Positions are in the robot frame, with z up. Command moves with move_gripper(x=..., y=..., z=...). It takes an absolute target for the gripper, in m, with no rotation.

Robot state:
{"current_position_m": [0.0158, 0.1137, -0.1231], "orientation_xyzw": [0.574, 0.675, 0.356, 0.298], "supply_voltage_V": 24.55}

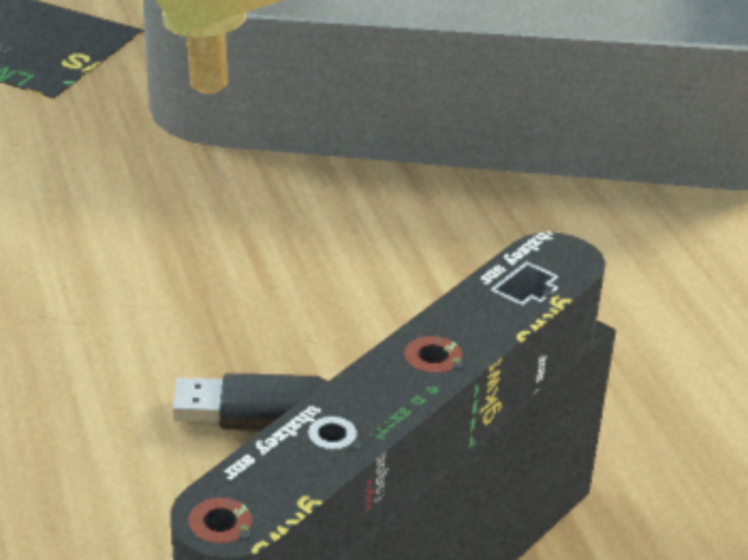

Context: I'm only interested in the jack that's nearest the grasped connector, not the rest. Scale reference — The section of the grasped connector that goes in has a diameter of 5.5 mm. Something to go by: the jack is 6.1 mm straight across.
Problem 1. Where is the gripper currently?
[0.0158, 0.1137, -0.1231]

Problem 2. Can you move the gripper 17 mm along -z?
move_gripper(x=0.0158, y=0.1137, z=-0.1401)

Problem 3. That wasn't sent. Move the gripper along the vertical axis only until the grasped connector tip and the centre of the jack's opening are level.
move_gripper(x=0.0158, y=0.1137, z=-0.2106)
